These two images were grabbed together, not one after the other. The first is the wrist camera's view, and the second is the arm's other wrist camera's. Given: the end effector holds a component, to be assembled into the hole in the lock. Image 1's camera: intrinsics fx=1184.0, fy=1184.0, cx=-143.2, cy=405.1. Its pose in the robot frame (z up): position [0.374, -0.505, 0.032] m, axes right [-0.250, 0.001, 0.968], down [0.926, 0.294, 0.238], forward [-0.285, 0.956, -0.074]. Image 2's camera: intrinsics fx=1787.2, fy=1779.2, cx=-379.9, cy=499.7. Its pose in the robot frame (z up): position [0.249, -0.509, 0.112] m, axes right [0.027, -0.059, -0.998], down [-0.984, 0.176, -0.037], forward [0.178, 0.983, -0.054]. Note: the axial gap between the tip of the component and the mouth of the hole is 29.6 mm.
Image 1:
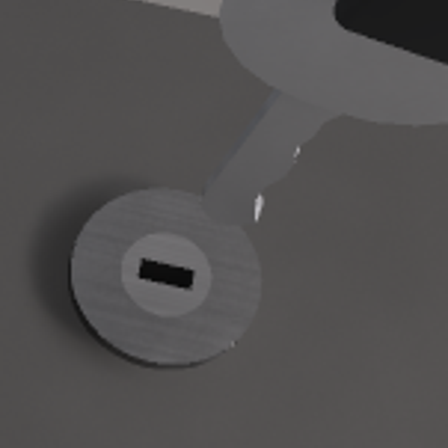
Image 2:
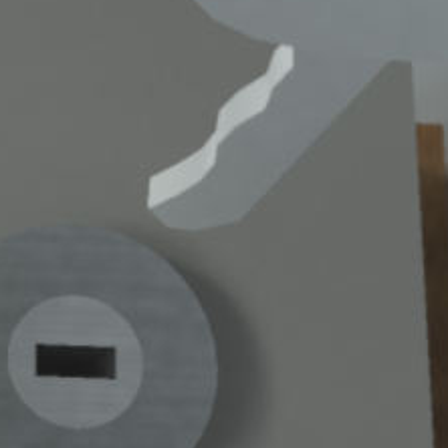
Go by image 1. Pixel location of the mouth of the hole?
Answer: [166, 274]
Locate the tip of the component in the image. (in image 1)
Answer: [222, 213]
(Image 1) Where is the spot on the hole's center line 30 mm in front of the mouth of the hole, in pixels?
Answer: [226, 177]
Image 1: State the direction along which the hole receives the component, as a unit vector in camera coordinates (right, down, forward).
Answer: [0.00, 0.29, 0.96]
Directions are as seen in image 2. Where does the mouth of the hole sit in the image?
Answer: [75, 361]
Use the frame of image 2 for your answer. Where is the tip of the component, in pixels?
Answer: [181, 213]
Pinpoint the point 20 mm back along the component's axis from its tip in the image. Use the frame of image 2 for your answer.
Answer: [274, 104]
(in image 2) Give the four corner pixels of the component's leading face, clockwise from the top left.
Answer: [169, 196], [196, 200], [194, 230], [167, 227]
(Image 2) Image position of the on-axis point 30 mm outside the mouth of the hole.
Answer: [190, 268]
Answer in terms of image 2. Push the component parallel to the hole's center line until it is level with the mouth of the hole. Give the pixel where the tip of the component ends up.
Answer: [70, 314]
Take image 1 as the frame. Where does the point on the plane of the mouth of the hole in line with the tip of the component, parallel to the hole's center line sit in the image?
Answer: [163, 303]
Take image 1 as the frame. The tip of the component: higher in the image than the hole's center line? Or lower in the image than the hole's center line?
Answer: Lower
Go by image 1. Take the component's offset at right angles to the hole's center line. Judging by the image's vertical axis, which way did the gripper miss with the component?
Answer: Down
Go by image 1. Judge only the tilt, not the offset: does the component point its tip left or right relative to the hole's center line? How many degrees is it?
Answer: 1 deg left
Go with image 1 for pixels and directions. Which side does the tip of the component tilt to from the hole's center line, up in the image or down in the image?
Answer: Up
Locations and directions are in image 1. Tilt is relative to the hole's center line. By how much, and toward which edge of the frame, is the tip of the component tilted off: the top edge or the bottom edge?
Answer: 4° toward the top edge
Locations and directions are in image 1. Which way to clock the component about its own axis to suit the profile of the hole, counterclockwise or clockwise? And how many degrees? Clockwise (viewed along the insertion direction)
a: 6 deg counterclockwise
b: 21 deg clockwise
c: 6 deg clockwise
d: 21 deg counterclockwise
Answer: a
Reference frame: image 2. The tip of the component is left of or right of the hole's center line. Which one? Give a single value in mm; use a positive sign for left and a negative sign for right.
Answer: 0
